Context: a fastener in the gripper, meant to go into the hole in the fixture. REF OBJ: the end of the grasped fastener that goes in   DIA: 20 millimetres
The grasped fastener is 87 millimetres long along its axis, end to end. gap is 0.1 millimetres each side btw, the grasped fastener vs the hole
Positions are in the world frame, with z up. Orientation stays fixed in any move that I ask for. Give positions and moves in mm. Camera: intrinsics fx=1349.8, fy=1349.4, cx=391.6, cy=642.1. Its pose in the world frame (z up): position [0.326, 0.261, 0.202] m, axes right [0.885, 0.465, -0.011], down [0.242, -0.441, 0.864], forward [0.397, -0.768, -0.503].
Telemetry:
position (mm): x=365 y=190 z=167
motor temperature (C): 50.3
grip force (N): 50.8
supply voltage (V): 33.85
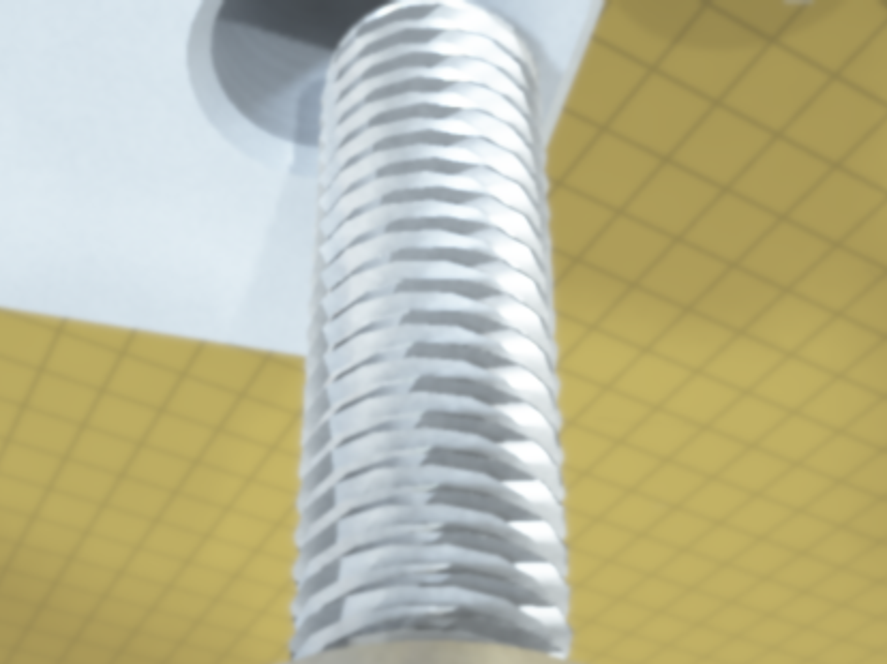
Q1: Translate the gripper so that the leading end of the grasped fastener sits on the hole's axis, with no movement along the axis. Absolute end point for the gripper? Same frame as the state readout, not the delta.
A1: x=356 y=186 z=167
